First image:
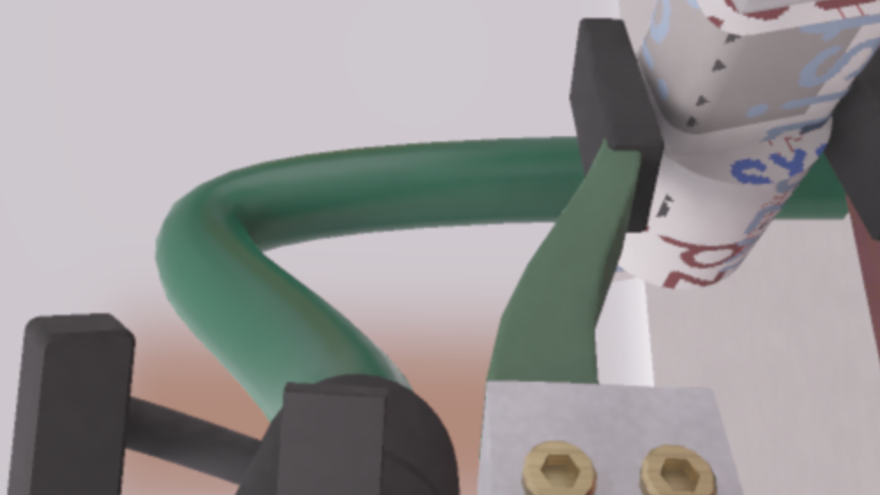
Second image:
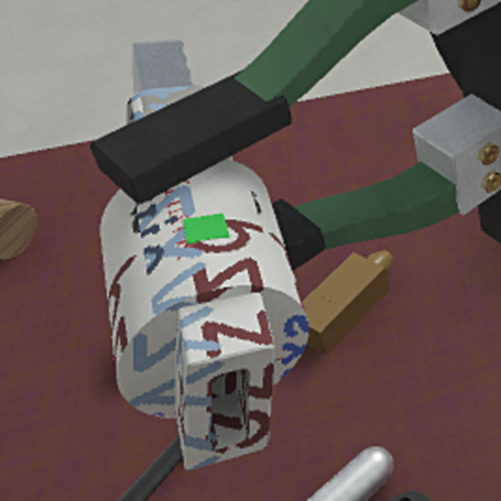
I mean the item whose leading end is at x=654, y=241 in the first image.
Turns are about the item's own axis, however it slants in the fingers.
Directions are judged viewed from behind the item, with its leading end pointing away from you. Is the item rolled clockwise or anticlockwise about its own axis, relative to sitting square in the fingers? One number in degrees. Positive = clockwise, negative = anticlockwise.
-14
